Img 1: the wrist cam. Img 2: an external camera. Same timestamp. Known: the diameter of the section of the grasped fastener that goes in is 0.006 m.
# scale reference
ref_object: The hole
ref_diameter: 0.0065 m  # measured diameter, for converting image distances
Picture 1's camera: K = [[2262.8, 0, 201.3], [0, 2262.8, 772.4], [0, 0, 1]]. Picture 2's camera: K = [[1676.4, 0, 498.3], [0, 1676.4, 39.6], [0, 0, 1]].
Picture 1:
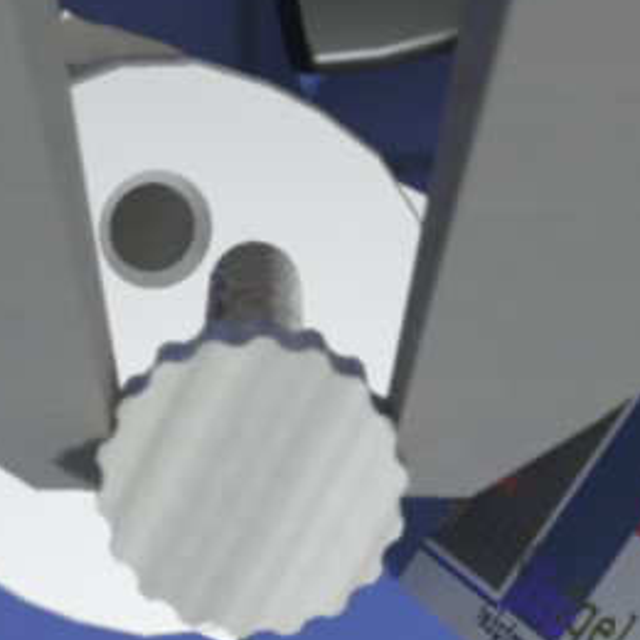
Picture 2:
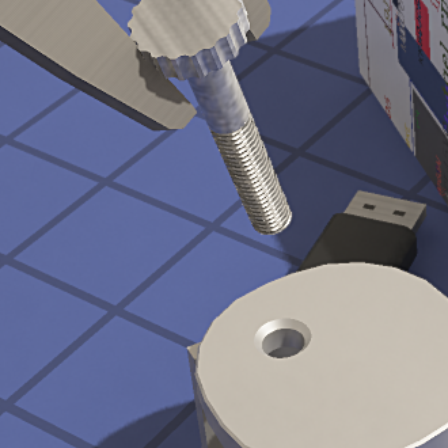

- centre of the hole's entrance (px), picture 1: [155, 230]
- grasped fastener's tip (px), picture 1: [254, 285]
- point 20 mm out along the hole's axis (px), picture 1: [233, 281]
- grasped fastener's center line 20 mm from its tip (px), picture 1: [253, 363]
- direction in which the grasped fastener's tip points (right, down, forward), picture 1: [0.03, -0.41, 0.91]
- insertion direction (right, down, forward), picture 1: [-0.27, -0.38, 0.89]
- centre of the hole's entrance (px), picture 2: [282, 338]
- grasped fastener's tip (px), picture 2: [271, 219]
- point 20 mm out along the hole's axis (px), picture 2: [271, 235]
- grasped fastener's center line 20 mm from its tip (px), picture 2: [235, 133]
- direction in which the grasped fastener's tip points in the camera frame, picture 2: [0.14, 0.65, 0.74]
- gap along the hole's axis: 22.5 mm
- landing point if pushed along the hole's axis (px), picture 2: [284, 335]
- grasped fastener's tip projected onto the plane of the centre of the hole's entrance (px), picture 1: [164, 227]

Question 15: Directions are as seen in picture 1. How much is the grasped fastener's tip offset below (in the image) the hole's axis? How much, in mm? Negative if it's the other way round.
-0.1

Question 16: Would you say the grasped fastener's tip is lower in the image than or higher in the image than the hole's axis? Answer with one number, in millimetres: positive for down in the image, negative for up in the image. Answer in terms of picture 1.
-0.1

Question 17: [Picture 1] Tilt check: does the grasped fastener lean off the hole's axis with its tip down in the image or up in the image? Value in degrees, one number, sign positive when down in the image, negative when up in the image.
-1

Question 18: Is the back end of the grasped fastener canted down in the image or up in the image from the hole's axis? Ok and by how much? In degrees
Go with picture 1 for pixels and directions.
down, 1 degree

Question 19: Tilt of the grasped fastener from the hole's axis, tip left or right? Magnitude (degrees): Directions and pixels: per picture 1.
right, 17 degrees

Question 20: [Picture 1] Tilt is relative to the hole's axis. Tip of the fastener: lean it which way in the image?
Left

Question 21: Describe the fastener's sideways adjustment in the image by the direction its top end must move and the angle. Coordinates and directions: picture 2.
Right, 10°

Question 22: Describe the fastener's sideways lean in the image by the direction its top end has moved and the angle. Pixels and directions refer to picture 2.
Left, 10°

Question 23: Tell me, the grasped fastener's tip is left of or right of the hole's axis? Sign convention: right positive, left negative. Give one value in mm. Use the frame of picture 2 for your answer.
0.3
